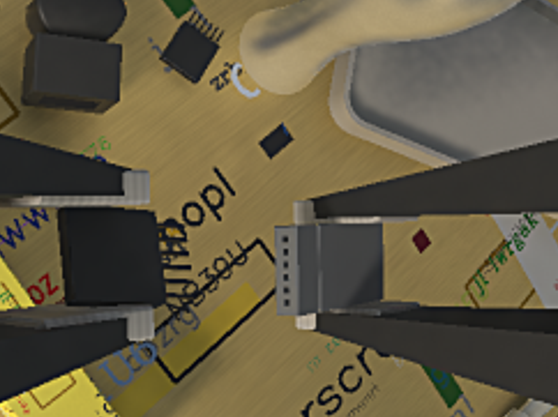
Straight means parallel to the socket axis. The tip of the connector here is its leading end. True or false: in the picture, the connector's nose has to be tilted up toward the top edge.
True
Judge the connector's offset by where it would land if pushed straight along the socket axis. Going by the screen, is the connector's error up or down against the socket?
The error is up on the screen.
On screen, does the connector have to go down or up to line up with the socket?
Down
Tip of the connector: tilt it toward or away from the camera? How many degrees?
Away, 13°
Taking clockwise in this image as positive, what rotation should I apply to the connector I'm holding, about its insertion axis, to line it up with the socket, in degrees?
+18°
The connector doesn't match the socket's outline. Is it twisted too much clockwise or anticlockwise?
anticlockwise
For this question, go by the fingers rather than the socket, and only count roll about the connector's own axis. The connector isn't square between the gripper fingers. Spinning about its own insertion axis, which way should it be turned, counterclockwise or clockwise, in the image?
clockwise
